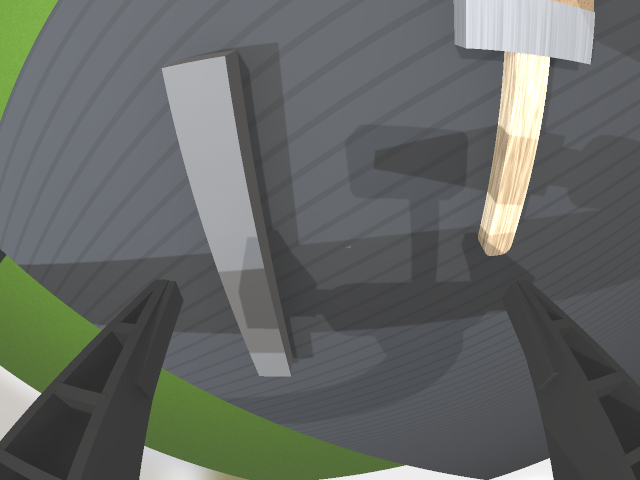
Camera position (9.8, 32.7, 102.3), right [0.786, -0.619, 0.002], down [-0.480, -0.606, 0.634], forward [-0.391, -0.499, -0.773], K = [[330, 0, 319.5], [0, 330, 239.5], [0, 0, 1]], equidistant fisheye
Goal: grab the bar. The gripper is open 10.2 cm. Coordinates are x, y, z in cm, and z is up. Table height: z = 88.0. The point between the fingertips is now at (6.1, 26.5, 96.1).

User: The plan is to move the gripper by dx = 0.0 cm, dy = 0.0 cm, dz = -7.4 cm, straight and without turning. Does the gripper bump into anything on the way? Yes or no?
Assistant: Yes
